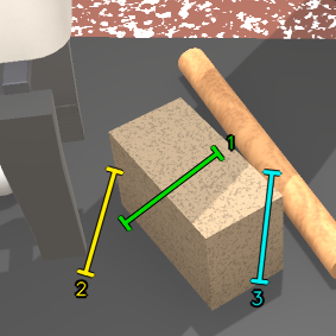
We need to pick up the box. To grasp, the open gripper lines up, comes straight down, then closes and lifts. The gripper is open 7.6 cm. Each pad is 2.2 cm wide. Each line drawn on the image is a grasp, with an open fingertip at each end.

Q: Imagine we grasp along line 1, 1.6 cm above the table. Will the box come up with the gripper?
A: Yes
